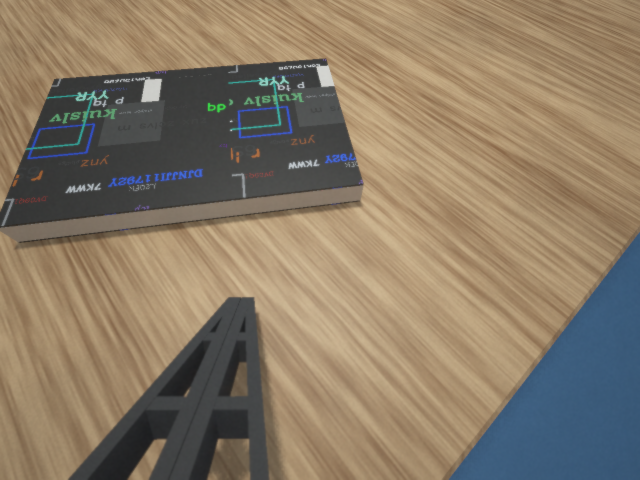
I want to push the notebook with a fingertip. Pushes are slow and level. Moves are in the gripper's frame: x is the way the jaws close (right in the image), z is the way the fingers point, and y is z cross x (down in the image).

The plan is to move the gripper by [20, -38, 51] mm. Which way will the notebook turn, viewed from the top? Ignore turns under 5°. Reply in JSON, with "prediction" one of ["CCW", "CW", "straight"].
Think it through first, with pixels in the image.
The push goes from [242, 305] to [302, 168].
In the image, it goes mostly up.
The center of mass is at [197, 136].
The push's line passes right of the center of mass.
Pushing up, right of the center of mass, turns it counterclockwise.
Answer: {"prediction": "CCW"}

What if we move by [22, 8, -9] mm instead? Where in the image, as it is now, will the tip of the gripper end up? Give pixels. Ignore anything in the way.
[306, 341]
